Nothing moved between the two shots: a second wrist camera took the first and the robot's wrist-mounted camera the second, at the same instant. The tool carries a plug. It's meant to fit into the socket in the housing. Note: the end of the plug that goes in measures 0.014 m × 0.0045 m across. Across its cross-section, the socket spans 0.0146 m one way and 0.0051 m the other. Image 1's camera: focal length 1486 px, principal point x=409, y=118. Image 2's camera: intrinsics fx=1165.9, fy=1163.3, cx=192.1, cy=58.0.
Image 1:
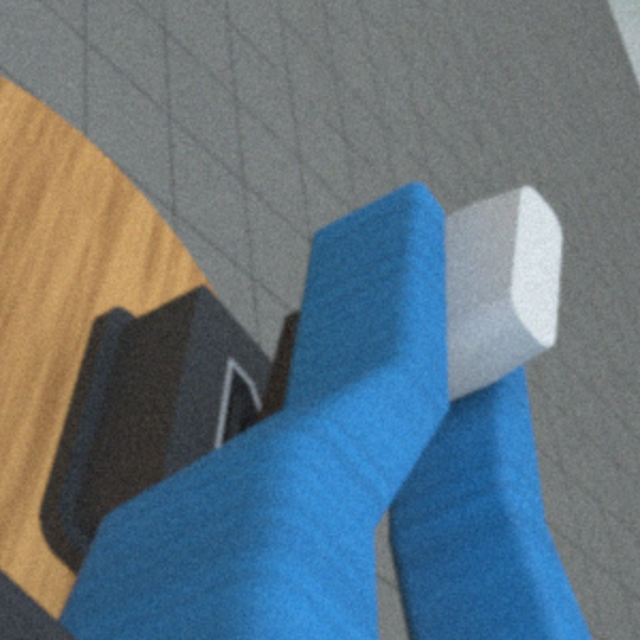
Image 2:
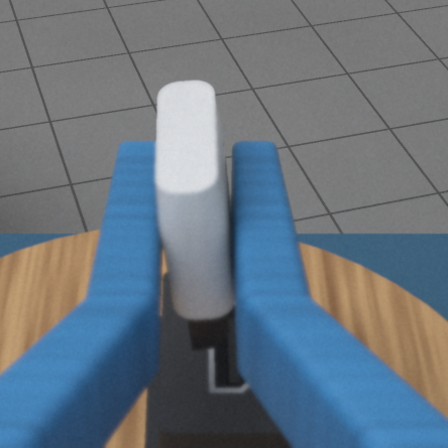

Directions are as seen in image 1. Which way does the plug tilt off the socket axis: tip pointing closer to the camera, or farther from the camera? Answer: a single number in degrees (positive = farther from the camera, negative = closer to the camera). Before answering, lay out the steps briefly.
If it were straight, the plug would be seen about 65° from end-on
It's seen about 55° from end-on
Its rear end leans 65 - 55 = 10° closer to the camera, so its tip points farther from the camera
So: +10
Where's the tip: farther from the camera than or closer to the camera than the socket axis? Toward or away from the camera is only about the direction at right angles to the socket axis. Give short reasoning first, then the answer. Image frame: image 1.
Image 1: tip at x=284, y=383, socket at x=239, y=432
Image 2: tip at x=210, y=303, socket at x=233, y=344
Let g be the gap along the axis, d the offset away from image 1's camera, and s the offset downward in image 1
s ≈ -2.4 mm
In image 1 it looks 5.7 mm out along the axis: 0.89 g + 0.45 d = 5.7
In image 2 it looks -3.0 mm across the axis (right is positive): 0.54 d + 0.84 s = -3.0
Solving: g = 7.3 mm, d = -1.8 mm
So: Closer
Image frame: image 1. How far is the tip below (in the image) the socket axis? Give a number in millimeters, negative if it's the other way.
-2.4
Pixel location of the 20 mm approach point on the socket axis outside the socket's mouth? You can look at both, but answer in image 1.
x=414, y=349
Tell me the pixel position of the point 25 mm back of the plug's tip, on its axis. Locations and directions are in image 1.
x=497, y=281
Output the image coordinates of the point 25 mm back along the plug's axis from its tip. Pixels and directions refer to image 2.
x=190, y=161
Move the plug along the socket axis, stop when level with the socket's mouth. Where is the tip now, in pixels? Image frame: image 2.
x=209, y=345
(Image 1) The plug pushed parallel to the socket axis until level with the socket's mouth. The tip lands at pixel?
x=221, y=413
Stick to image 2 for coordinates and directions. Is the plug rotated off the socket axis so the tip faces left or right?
Right
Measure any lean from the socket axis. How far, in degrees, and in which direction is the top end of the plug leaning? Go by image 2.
5° to the left
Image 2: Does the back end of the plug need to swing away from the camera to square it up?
Yes
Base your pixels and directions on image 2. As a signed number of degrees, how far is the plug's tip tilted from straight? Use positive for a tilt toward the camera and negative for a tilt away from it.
-9°
